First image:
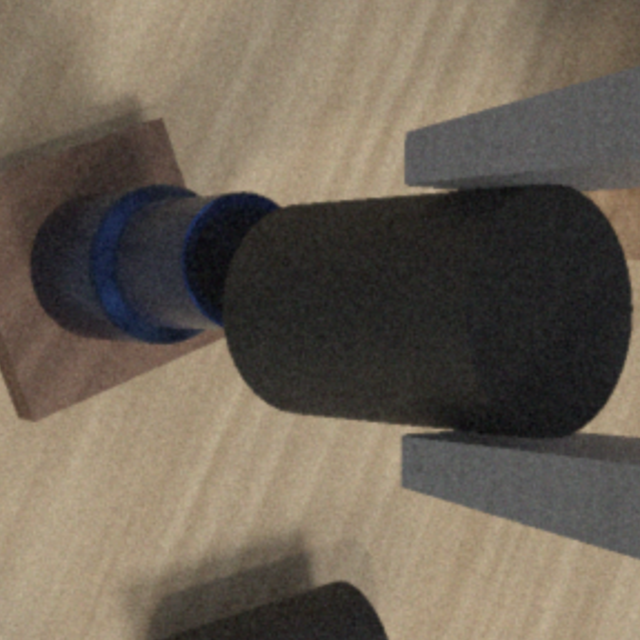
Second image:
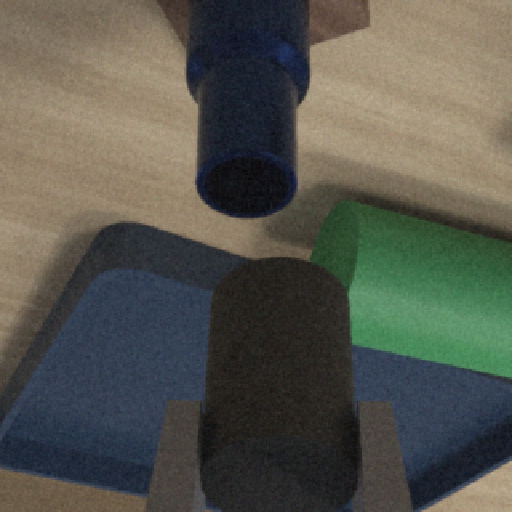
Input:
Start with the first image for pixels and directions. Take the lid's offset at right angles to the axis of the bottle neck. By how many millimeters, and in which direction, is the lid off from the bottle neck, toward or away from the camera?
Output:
3.4 mm toward the camera

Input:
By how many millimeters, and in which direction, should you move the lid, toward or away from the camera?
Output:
3.4 mm away from the camera

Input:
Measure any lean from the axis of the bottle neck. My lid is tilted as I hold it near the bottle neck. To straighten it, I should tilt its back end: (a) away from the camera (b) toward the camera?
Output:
b

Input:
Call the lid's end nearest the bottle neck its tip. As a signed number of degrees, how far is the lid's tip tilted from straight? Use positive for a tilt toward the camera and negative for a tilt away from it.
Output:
+10.0°

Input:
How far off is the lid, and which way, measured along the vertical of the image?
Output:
4.7 mm toward the bottom

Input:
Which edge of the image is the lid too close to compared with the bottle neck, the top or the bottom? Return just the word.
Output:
bottom

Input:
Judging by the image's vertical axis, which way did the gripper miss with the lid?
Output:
Down
